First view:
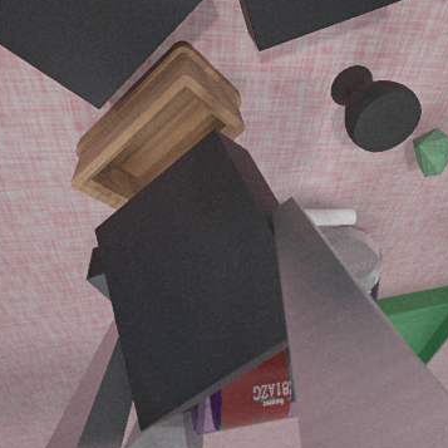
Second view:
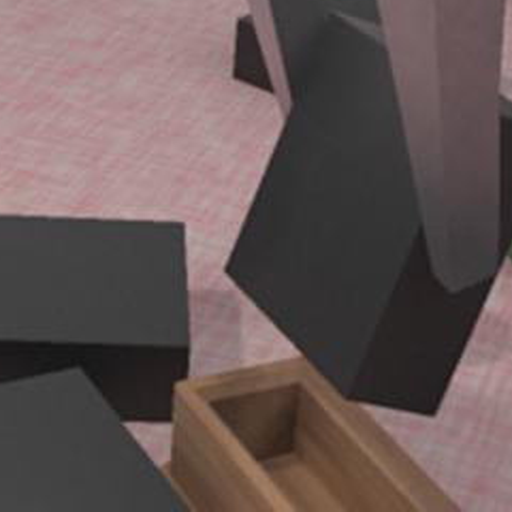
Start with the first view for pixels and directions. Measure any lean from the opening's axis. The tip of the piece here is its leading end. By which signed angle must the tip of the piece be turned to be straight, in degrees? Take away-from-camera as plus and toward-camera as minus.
+13°
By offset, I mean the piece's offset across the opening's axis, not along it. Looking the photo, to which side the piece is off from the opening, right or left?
Right
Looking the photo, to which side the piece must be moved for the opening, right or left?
Left
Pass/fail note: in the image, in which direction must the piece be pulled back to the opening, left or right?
Left
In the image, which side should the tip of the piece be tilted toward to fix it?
Right
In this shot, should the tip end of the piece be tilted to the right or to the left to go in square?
It should be tilted to the right.
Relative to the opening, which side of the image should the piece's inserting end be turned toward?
Right
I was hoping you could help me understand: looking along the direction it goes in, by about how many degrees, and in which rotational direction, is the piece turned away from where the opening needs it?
3° clockwise
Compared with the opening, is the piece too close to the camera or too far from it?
Too close
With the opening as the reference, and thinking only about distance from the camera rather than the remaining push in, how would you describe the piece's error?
Closer to the camera than the target
